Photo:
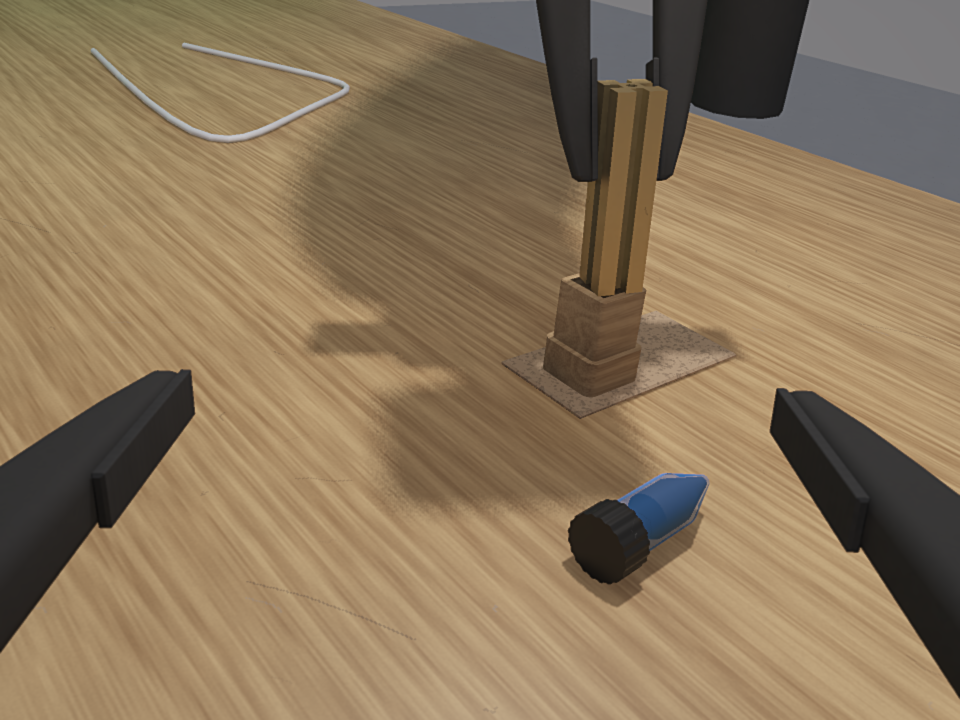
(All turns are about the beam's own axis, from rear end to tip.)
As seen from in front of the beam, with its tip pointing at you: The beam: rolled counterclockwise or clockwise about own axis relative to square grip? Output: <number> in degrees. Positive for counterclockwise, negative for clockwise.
-10
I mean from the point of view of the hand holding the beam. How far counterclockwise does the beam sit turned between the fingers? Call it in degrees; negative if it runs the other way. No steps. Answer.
10
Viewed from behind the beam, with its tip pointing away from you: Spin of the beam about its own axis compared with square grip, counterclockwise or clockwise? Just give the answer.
counterclockwise
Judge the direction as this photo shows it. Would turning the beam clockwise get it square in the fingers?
yes
